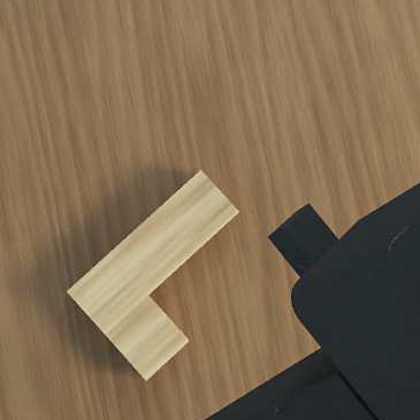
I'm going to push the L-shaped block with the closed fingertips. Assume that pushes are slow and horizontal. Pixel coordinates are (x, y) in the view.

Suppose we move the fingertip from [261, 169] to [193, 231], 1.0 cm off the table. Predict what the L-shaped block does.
It slides along with almost no turn.
